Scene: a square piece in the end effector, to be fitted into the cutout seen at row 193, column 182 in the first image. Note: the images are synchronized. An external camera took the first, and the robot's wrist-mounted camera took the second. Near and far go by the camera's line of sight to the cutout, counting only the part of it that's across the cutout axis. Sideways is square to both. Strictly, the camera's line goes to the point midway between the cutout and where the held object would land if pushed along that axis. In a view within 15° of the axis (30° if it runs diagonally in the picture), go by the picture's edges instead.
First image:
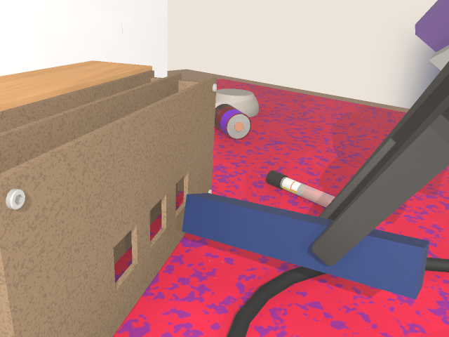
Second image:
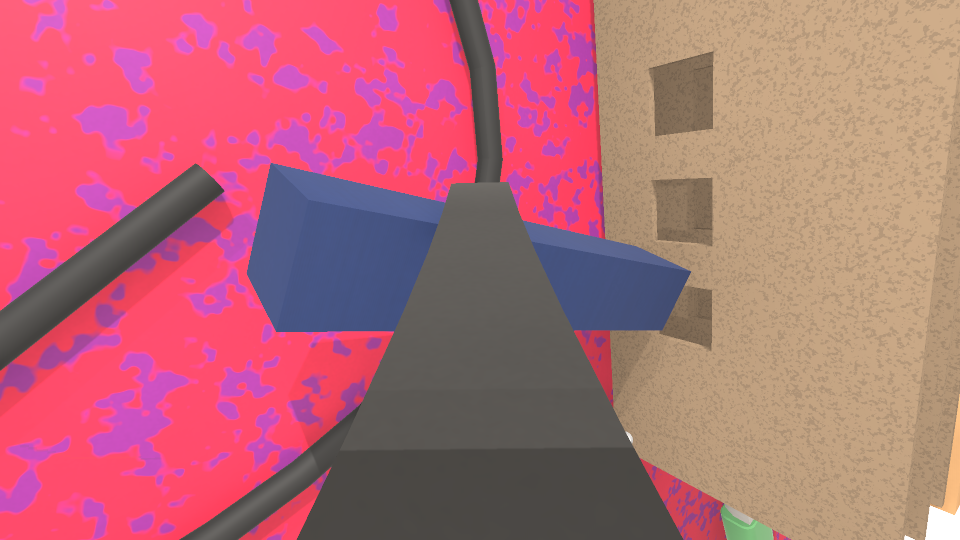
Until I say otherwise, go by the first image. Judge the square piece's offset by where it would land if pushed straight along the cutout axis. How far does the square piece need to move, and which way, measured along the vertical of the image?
7.2 mm toward the top

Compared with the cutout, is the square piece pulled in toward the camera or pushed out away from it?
Pulled in

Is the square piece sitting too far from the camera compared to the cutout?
No

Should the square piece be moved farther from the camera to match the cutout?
Yes

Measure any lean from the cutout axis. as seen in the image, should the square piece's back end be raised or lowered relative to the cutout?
it should be raised.

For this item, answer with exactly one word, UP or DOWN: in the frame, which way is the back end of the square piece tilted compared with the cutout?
DOWN

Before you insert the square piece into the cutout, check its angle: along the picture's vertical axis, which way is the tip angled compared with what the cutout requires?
Up

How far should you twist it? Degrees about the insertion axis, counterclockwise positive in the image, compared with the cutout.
+18

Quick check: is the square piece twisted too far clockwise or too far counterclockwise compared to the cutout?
clockwise

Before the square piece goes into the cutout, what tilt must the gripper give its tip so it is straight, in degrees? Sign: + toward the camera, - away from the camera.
+19°

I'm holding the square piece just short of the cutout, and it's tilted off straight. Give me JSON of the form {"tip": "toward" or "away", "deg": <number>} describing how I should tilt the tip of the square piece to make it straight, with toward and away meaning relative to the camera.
{"tip": "toward", "deg": 19}
